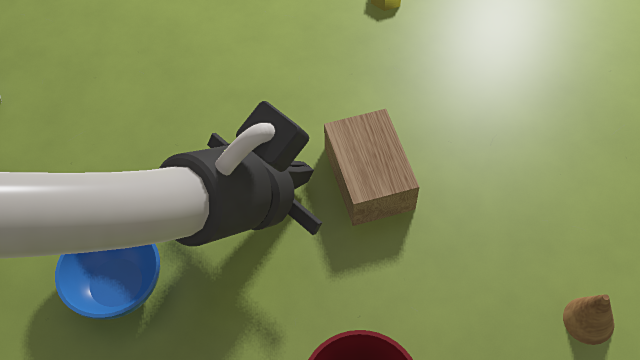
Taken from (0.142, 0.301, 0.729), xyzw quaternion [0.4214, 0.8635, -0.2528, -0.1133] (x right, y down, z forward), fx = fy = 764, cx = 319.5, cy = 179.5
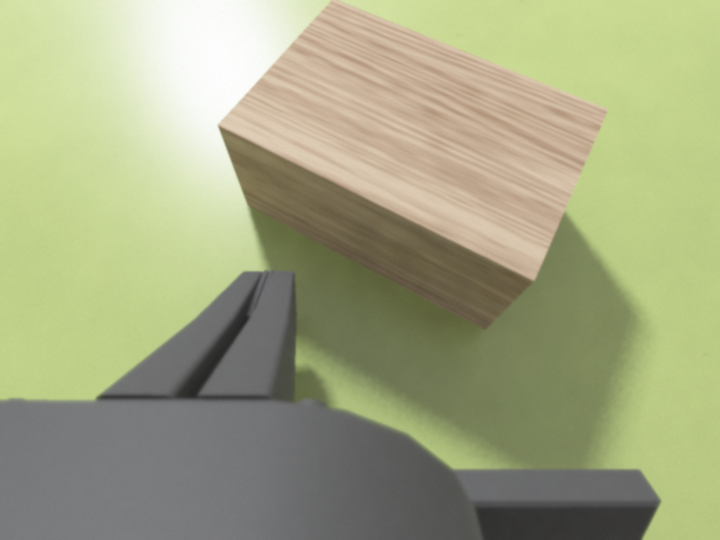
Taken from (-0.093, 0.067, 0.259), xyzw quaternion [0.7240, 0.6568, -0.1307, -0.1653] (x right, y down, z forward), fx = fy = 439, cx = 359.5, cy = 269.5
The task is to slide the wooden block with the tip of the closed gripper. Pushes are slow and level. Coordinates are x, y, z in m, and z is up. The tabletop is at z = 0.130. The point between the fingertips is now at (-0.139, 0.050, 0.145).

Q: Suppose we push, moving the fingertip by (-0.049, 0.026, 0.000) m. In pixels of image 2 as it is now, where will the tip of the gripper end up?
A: (348, 145)

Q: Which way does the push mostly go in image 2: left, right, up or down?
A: up

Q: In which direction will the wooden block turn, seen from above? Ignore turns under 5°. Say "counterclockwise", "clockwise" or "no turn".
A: clockwise
